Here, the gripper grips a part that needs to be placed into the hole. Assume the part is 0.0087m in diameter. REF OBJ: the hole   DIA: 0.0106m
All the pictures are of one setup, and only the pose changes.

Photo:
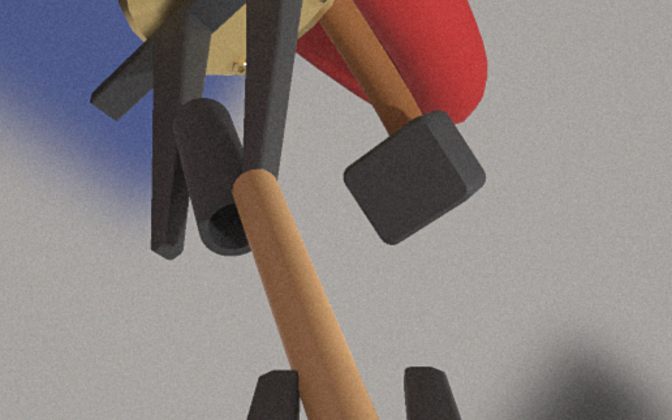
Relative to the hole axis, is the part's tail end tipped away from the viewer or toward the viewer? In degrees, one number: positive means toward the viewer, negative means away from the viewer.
0.0
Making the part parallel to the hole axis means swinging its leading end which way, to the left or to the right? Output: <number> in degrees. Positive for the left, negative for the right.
0.0
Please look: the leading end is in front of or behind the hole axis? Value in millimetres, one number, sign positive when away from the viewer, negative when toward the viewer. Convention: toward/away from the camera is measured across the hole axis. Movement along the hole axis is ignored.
-8
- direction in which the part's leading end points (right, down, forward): [-0.27, -0.61, 0.74]
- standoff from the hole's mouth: 0 mm

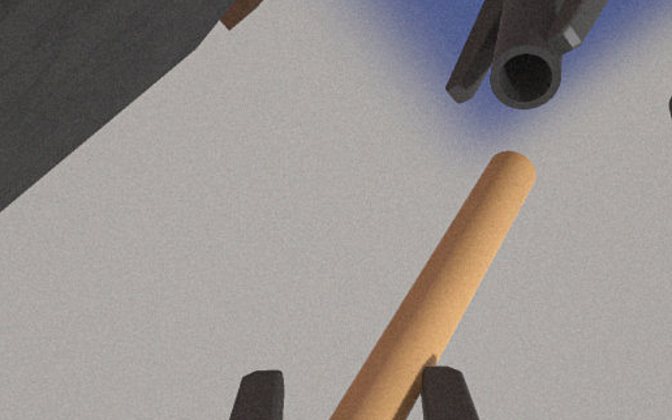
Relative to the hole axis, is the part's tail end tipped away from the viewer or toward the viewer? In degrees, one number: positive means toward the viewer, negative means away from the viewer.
-1.9
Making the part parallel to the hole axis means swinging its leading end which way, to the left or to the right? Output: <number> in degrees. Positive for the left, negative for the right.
+14.1
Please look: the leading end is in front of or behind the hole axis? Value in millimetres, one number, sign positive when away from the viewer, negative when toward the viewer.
+3
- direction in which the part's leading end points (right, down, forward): [0.47, -0.65, 0.60]
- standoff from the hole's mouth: 29 mm

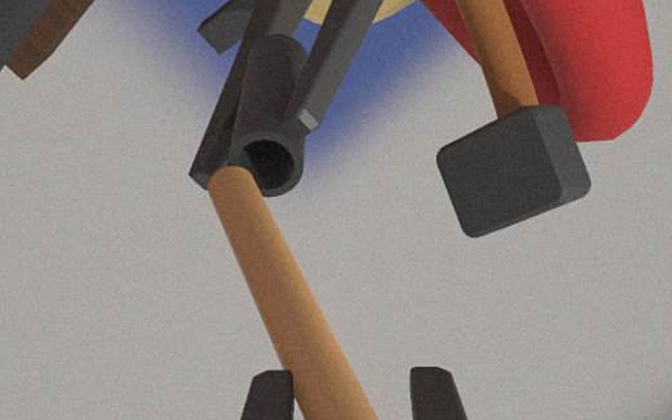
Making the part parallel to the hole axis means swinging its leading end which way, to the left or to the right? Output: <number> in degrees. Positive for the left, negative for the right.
-19.5
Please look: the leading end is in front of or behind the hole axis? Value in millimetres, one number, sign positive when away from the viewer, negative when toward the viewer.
+5
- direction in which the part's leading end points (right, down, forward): [-0.34, -0.62, 0.71]
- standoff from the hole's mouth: 1 mm

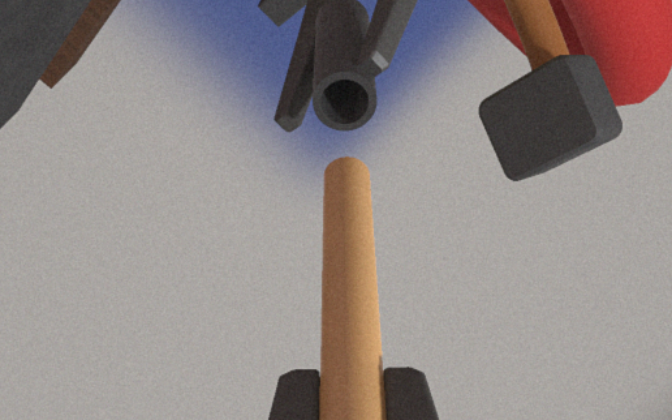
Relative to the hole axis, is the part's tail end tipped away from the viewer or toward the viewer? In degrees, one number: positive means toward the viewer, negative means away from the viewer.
0.0
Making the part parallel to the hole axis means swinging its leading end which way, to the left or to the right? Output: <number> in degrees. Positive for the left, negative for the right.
0.0
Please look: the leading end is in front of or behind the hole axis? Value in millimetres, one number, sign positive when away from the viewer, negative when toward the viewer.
0
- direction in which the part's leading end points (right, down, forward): [0.00, -0.66, 0.75]
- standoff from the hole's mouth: 29 mm

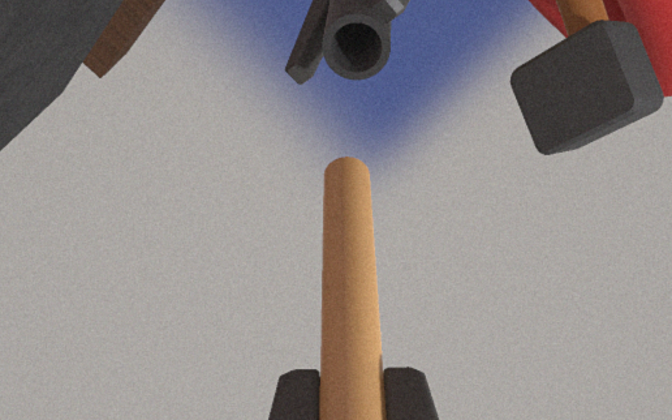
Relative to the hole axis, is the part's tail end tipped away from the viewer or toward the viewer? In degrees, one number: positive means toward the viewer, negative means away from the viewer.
+0.4
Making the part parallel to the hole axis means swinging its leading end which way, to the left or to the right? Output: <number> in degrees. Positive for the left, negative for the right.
-3.6
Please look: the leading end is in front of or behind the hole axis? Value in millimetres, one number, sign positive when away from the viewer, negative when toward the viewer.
+13
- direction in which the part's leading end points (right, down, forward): [0.00, -0.66, 0.75]
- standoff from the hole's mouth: 28 mm
